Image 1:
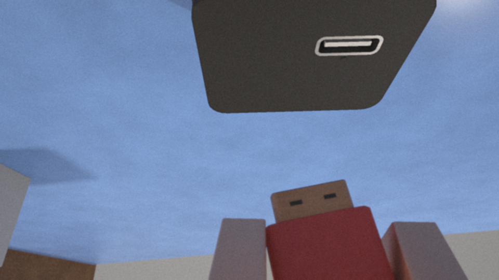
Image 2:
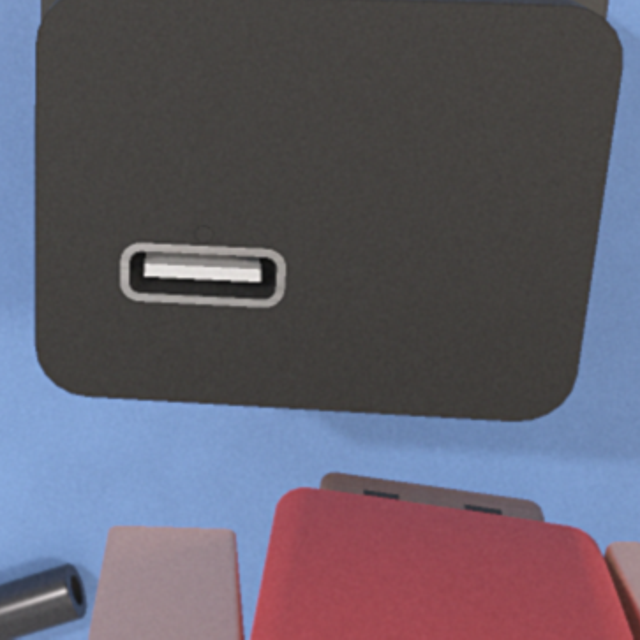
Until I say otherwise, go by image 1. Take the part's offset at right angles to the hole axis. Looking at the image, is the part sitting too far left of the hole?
Yes
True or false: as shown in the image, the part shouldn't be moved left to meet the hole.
True
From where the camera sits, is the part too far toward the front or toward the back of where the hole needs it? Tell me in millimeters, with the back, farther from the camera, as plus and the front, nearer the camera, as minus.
-6.2 mm
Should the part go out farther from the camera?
Yes
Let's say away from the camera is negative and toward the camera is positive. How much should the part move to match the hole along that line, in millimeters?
-6.2 mm
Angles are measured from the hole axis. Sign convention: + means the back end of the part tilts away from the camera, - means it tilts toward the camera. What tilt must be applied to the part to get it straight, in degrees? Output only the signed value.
-10
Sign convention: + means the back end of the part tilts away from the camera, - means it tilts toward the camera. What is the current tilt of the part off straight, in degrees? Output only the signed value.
+10
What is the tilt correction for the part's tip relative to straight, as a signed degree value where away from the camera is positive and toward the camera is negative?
+10°
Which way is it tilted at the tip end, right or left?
left
